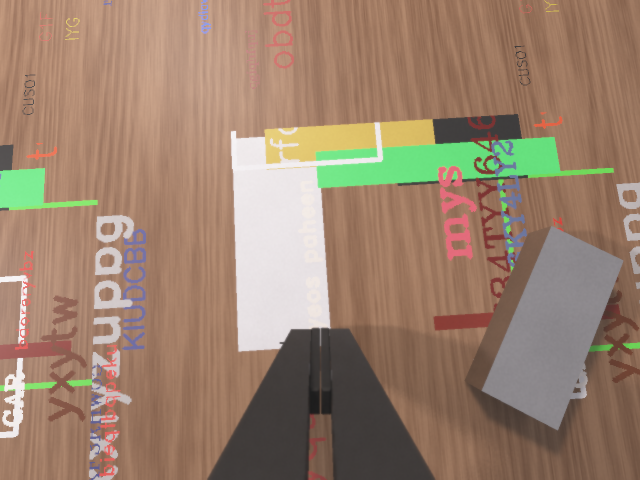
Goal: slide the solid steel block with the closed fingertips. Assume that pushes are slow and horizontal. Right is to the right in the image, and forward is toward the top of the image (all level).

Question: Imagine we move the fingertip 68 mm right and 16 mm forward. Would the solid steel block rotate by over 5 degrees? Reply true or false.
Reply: true
